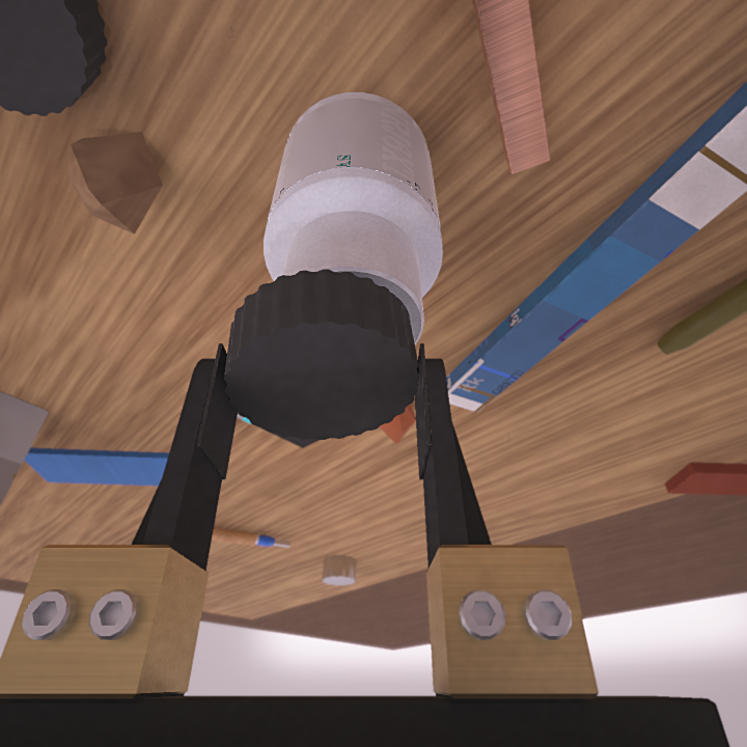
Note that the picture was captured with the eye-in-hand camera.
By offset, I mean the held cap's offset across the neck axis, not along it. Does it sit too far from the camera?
Yes.
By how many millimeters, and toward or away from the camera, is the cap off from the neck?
0.7 mm away from the camera.
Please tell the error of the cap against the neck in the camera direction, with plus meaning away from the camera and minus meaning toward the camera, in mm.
+0.7 mm
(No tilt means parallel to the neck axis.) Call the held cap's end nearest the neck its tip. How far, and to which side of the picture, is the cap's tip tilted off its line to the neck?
5° to the left
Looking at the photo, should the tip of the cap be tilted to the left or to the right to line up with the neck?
To the right.
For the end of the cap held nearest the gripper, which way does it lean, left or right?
right
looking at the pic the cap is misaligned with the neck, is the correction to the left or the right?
to the right
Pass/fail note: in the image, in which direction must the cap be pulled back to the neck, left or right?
Right
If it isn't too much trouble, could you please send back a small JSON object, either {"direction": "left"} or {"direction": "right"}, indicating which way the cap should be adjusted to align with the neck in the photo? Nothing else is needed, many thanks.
{"direction": "right"}
